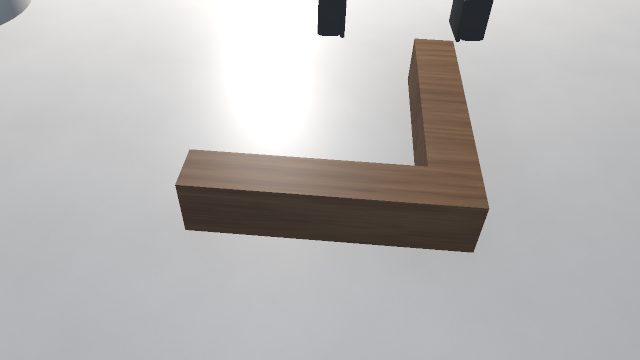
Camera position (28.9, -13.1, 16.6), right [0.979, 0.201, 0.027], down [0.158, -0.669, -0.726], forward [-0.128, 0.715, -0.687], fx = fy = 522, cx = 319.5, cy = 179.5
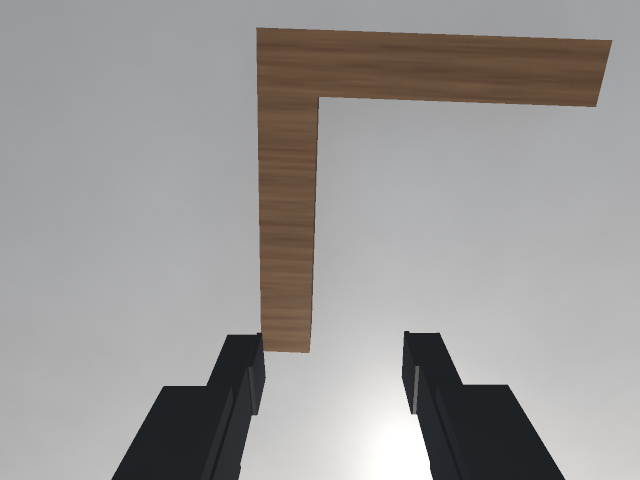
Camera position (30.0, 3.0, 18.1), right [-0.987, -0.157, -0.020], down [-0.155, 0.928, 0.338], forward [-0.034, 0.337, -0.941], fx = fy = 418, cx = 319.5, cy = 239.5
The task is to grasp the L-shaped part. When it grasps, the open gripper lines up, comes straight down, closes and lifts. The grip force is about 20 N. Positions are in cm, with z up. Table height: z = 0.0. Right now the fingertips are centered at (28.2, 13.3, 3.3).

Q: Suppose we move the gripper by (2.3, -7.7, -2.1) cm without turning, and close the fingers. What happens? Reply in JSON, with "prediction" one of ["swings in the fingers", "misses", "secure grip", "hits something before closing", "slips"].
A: {"prediction": "secure grip"}

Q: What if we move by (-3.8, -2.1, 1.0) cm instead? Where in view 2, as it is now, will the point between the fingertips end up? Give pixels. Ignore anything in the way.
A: (441, 338)

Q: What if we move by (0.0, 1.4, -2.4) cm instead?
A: (327, 349)

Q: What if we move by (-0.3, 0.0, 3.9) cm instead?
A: (343, 426)

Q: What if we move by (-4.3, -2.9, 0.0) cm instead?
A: (451, 308)

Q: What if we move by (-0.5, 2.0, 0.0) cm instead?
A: (336, 394)
